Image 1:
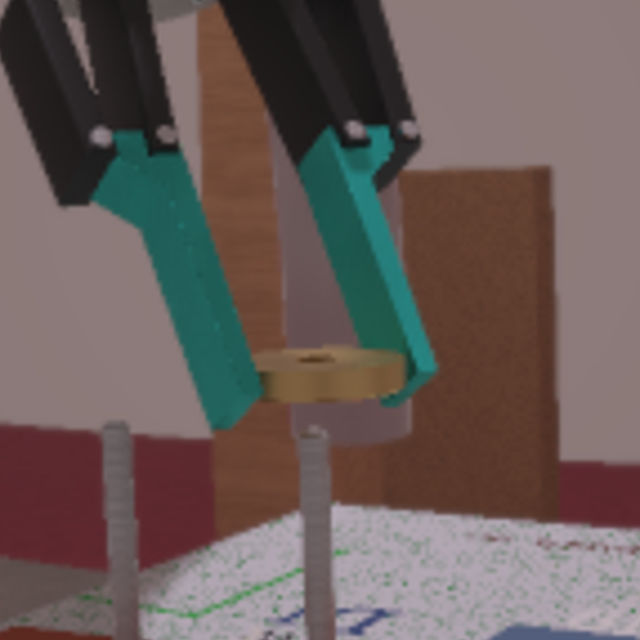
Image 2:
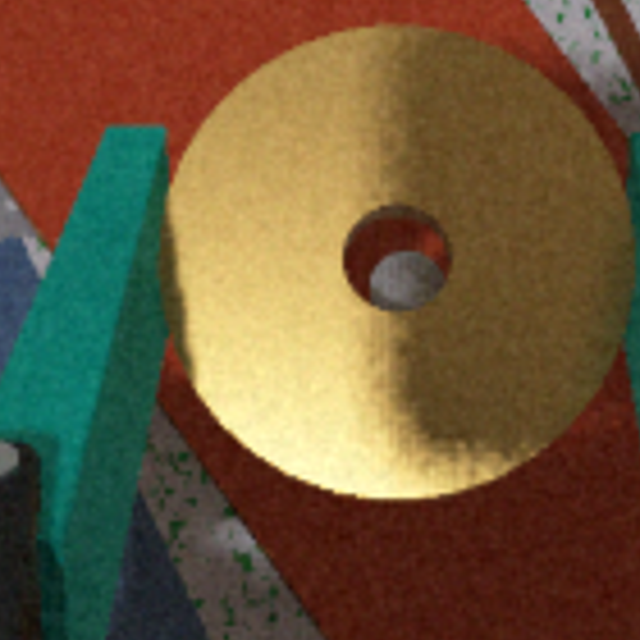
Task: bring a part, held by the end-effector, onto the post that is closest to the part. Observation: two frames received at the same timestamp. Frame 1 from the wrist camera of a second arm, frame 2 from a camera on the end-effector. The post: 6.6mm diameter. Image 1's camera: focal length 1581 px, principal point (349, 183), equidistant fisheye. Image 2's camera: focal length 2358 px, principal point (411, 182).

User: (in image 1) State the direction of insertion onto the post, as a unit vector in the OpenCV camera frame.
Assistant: [0.03, 1.00, 0.02]

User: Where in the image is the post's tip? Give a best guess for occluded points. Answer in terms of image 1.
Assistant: (313, 429)

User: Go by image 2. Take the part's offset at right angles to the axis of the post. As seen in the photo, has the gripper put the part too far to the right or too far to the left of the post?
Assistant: It has put it too far to the left.

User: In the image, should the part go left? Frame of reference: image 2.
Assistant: No

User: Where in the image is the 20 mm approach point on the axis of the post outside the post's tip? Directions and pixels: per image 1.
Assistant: (309, 336)

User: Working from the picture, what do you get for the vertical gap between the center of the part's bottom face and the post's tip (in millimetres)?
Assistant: 8.8 mm

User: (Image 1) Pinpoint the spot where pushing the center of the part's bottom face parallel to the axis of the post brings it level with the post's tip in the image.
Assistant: (318, 429)

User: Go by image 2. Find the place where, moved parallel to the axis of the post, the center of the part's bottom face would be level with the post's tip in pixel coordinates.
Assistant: (396, 281)

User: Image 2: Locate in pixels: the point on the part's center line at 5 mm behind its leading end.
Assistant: (397, 260)

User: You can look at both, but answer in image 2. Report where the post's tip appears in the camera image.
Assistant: (407, 287)

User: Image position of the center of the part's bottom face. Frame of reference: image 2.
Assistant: (396, 268)

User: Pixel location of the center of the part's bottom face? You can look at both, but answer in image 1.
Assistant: (316, 389)

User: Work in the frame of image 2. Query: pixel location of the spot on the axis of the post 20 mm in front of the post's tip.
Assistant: (409, 256)

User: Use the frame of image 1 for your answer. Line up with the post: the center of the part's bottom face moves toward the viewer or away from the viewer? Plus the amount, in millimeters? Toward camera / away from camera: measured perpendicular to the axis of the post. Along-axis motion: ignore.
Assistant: toward, 0.1 mm
